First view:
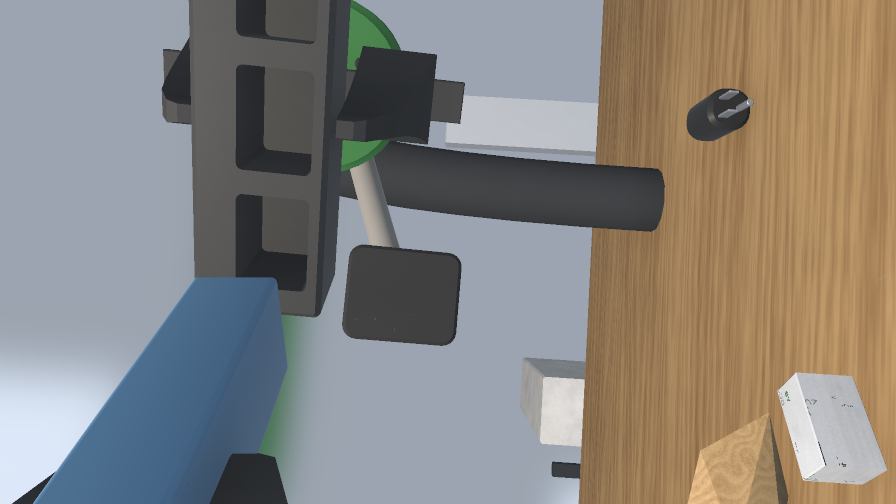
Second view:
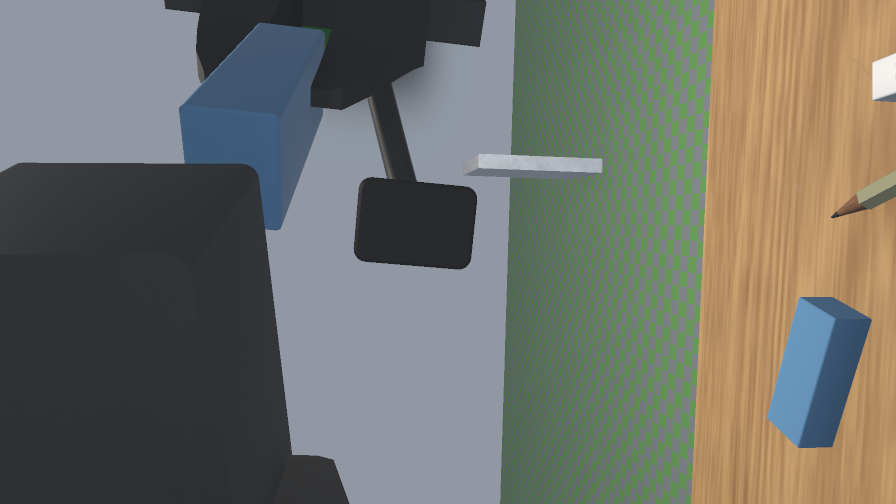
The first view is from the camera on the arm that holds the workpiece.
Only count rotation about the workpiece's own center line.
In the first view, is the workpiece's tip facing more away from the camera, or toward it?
Away
